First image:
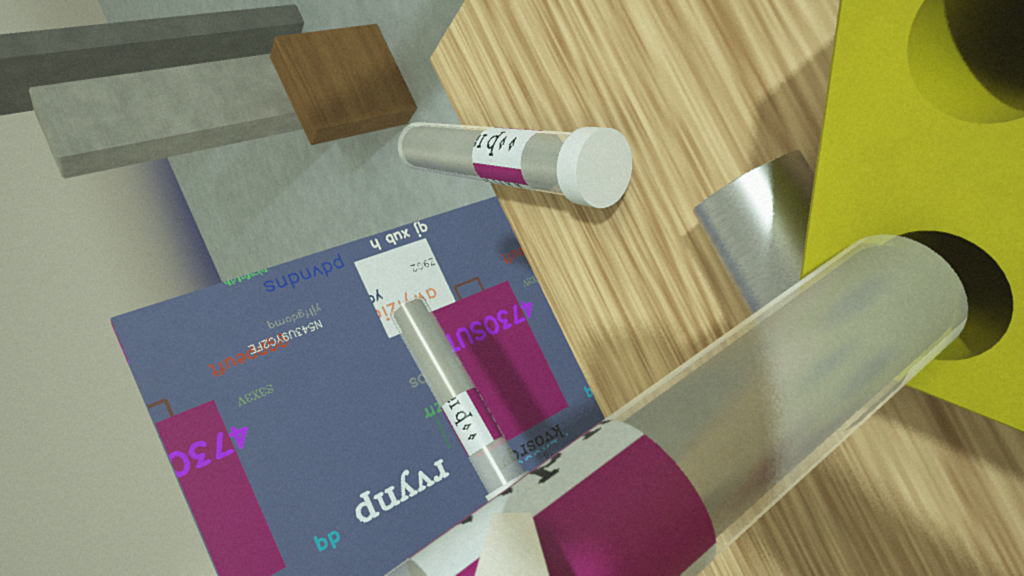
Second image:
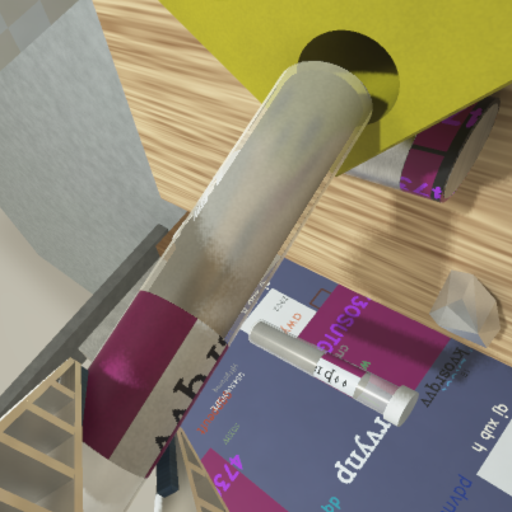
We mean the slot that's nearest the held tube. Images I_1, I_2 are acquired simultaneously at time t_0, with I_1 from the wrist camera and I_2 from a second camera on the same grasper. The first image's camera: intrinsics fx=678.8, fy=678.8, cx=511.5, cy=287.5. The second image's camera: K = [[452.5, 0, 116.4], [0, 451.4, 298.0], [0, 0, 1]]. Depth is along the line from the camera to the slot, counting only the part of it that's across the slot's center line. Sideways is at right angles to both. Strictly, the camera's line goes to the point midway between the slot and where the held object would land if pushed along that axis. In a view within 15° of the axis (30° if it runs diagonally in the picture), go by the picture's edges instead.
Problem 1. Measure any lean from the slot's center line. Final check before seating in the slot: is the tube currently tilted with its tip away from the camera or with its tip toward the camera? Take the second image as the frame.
It is tilted with its tip 4.1° toward the camera.
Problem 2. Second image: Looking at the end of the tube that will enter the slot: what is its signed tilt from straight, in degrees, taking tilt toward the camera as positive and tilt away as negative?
4.1°
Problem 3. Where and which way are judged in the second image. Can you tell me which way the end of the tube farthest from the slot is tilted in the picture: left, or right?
Right
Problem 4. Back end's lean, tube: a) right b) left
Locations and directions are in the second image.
a
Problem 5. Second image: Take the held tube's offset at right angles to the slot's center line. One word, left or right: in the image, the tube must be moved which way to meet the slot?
right
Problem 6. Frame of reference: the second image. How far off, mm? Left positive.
1 mm
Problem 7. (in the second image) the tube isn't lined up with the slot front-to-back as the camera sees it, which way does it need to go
forward, toward the camera
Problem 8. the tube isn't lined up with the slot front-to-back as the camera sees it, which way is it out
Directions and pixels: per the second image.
back, away from the camera
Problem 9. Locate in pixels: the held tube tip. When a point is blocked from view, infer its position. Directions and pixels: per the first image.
[899, 291]
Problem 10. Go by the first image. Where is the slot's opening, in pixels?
[931, 296]
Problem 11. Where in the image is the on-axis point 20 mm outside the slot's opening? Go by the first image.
[877, 337]
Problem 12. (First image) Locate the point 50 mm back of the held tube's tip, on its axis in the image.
[716, 438]
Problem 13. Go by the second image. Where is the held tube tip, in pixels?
[324, 97]
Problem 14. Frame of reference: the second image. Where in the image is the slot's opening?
[344, 81]
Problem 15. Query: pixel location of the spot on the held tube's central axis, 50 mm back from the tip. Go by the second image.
[215, 267]
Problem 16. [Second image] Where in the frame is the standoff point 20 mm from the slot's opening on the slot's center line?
[294, 138]
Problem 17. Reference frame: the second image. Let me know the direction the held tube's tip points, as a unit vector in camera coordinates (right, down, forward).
[0.55, -0.83, 0.12]
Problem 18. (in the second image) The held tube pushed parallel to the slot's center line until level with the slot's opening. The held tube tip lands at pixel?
[331, 90]
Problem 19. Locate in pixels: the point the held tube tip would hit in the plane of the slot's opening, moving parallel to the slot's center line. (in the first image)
[907, 286]
